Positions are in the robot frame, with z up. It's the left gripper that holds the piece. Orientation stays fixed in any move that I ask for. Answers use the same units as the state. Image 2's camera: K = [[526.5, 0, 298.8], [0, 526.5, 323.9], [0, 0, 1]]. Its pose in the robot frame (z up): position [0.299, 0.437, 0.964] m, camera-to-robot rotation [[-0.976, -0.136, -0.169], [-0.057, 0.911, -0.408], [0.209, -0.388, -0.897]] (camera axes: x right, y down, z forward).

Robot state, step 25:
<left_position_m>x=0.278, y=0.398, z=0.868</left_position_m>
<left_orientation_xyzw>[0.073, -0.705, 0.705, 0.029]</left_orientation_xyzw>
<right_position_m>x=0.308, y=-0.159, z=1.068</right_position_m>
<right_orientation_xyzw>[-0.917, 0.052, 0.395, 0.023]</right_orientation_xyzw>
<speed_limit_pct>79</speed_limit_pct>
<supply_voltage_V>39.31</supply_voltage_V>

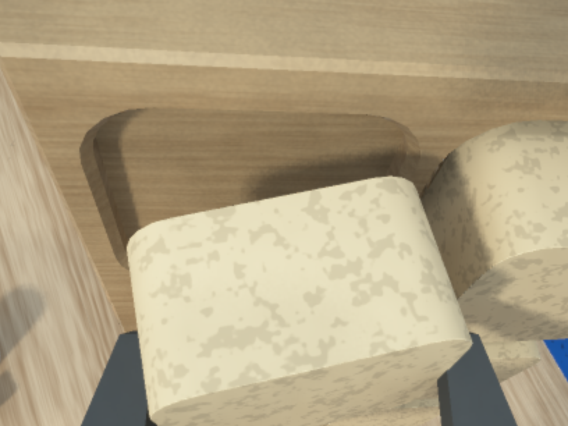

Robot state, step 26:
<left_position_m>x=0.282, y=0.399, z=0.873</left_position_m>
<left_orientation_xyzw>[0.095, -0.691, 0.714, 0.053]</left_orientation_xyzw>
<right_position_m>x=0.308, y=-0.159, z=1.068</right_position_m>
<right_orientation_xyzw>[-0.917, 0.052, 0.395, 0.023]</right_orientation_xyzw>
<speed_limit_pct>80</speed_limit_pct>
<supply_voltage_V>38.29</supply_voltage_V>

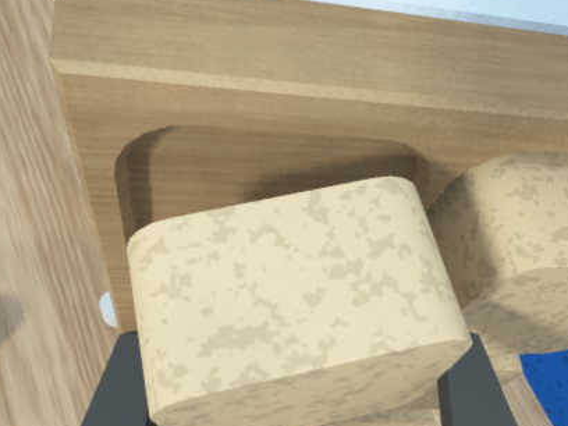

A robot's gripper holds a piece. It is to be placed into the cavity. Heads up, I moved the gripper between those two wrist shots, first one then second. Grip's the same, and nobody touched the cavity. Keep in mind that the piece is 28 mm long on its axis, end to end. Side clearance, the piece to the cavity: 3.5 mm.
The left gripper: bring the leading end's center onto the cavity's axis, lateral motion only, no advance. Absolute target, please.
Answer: x=0.282, y=0.399, z=0.865
